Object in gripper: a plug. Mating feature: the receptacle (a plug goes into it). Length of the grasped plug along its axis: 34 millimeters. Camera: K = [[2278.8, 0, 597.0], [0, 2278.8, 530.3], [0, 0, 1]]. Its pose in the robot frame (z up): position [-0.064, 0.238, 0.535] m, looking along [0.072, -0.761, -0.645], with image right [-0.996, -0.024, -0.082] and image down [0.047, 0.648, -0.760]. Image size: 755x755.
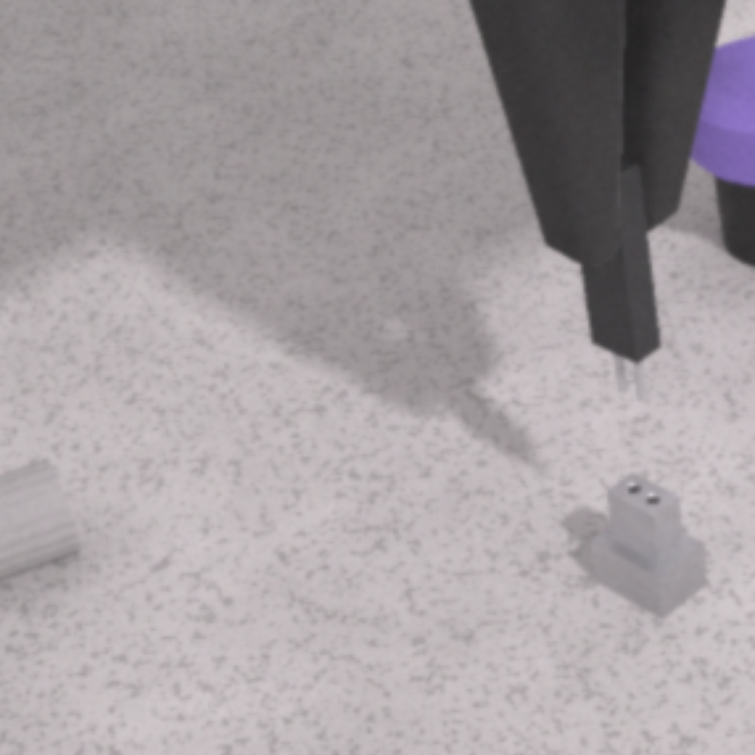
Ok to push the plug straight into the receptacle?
Not yet. Move the plug 0.0007 m closer to the camera. Then slide it straight in.

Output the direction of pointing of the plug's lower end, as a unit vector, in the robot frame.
[-0.04, 0.02, -1.00]

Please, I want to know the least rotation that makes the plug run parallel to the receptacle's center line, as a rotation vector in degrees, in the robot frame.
[-1, -2, 0]

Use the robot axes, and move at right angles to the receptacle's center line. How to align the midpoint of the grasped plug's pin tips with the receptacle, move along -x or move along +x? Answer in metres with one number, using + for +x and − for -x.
-0.0002

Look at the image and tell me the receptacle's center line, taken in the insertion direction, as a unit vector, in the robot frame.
[0.00, 0.00, -1.00]
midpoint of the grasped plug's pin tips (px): [632, 394]
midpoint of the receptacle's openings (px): [643, 493]
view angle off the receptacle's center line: 50.7 degrees
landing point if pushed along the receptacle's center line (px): [641, 490]
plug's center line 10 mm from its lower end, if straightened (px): [627, 330]
